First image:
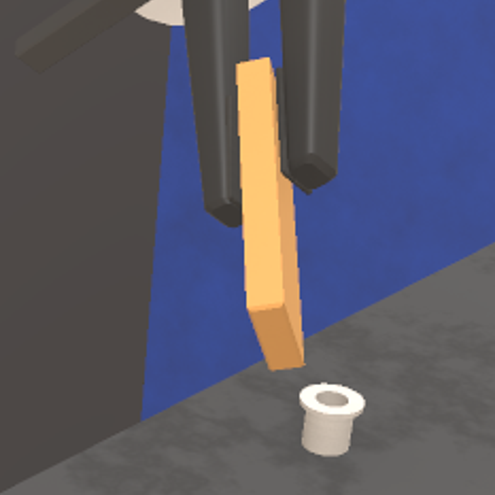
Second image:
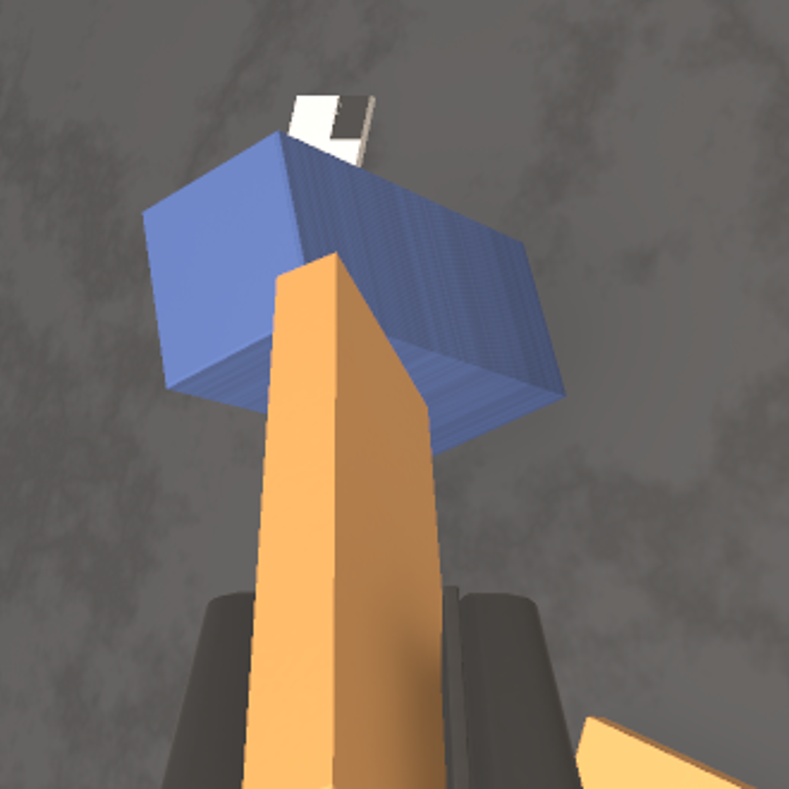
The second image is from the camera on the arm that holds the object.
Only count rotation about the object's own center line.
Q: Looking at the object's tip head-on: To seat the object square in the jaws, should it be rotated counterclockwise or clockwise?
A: counterclockwise
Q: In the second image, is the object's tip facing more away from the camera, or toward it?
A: away
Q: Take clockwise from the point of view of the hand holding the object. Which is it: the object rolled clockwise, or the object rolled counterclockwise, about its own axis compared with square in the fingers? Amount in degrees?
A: 26° counterclockwise
